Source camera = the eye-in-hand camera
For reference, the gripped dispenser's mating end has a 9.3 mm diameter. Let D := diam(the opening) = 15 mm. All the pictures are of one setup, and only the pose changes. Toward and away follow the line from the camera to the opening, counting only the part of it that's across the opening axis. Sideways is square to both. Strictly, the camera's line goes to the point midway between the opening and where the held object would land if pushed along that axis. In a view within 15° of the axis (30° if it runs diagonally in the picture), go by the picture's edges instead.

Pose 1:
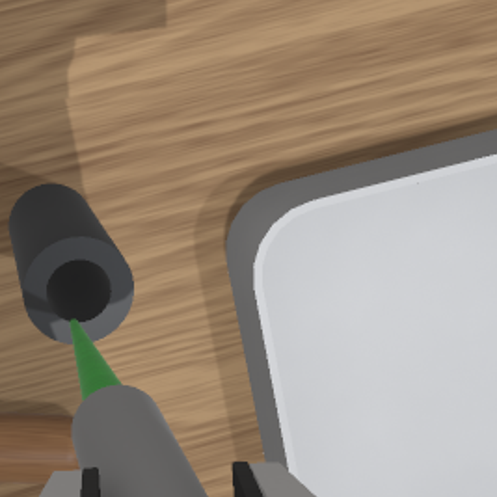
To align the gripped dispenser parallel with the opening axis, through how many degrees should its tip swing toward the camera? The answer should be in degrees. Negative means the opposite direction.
3

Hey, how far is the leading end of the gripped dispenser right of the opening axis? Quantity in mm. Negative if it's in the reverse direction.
-3.7
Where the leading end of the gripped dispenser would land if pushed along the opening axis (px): (70, 314)
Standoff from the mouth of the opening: 5.3 mm

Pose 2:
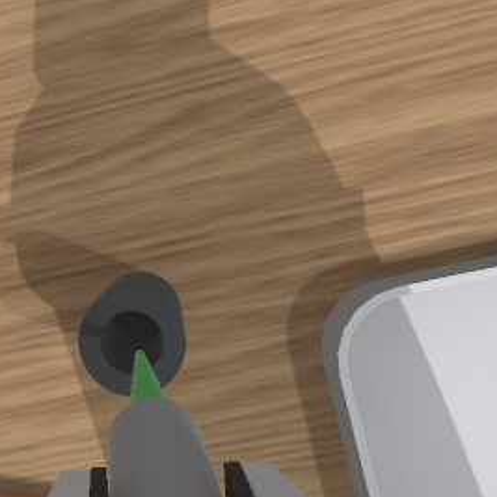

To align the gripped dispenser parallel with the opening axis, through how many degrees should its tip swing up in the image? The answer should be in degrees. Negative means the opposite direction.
-5

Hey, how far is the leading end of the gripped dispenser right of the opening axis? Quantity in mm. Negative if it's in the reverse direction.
2.3
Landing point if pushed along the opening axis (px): (141, 344)

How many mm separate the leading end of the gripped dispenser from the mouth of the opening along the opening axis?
Can't tell exactly when looking along the axis: roughly 5 to 27 mm. A look from the side would settle it.

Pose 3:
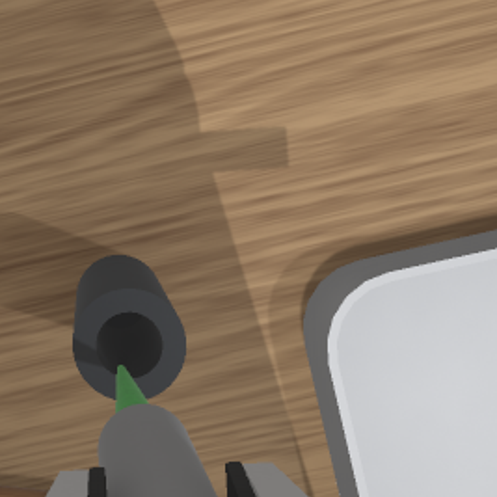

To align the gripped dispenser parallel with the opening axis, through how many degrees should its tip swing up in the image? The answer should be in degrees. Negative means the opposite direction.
1

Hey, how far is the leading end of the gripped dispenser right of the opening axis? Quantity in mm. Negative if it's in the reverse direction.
-1.9
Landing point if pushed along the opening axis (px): (120, 367)

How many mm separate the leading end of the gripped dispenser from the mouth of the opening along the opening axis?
Can't tell exactly when looking along the axis: roughly 0 to 14 mm. A look from the side would settle it.
